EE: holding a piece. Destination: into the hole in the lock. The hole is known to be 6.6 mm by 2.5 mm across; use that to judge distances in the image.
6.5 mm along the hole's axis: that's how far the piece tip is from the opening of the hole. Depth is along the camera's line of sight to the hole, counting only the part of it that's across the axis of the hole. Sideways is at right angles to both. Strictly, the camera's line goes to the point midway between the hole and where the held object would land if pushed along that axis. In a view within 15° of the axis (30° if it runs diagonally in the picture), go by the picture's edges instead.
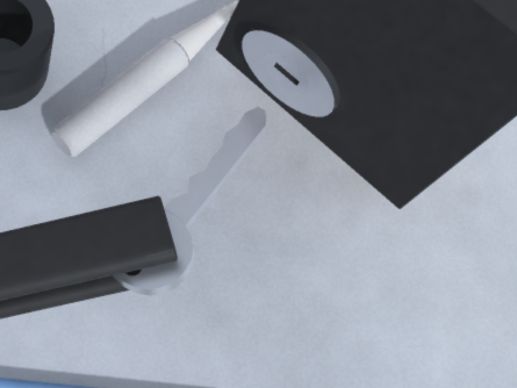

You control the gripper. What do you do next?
Tilt the piece's rear end 6° toward the top of the picture, pivoting on its leading end. Roll it 19° clockwise, as seen from its rear end. Move the piece 2.0 mm toward the top of the picture and 9.3 mm nearer to the camera. Then push it straight in.
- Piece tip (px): (261,111)
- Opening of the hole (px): (286,73)
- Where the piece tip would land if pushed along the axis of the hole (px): (280,93)
